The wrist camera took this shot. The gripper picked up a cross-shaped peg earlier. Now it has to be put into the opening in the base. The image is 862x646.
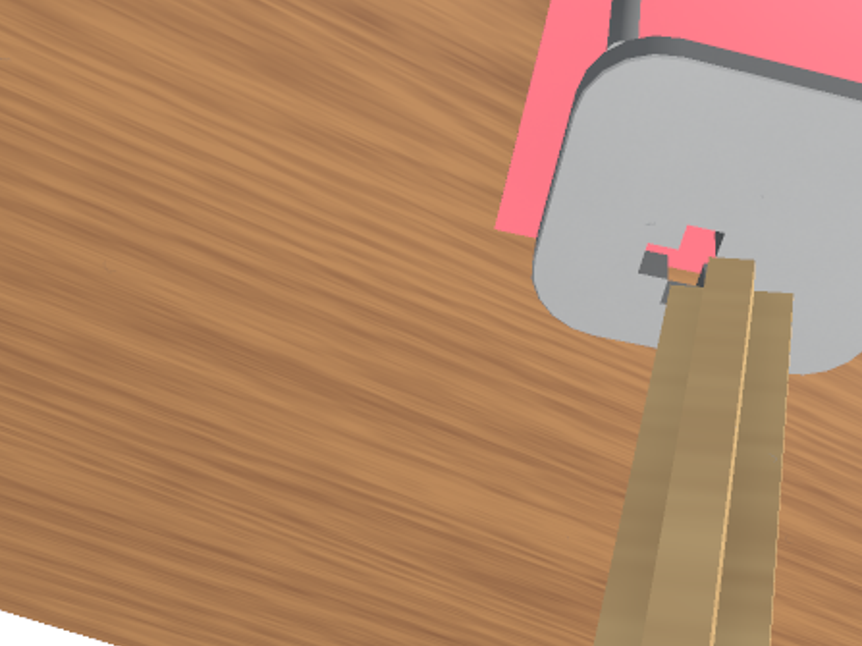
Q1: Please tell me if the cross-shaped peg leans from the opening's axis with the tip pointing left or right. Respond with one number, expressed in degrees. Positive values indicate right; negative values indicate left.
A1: 8

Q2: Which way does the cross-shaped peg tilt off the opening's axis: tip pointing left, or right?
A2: Right

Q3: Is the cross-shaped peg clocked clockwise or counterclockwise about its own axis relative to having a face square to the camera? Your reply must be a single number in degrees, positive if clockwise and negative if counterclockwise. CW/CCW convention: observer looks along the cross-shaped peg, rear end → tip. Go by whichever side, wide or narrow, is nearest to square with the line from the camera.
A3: -6

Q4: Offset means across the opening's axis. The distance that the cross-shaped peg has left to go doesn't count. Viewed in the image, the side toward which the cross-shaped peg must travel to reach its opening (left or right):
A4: Left

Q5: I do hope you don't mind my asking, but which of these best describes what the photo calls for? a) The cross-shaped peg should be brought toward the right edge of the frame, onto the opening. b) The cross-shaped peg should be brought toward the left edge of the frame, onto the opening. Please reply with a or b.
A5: b

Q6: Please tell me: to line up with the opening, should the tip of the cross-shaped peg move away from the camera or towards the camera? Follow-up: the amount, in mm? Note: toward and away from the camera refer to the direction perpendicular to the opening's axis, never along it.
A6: Away, 17.3 mm

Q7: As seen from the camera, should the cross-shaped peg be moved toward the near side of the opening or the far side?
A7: far

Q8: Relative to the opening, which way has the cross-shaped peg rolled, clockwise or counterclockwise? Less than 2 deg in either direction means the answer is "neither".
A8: Counterclockwise

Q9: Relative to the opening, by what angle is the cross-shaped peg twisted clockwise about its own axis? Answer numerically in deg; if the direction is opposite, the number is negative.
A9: -17

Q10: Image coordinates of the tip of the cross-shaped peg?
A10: [731, 306]

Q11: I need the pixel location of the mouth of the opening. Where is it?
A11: [691, 268]

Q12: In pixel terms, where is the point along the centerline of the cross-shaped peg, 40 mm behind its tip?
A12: [696, 557]

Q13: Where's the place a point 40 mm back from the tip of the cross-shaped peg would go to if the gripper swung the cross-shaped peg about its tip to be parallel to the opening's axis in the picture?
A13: [749, 554]

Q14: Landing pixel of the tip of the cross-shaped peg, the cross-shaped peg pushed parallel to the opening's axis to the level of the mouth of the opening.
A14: [722, 181]
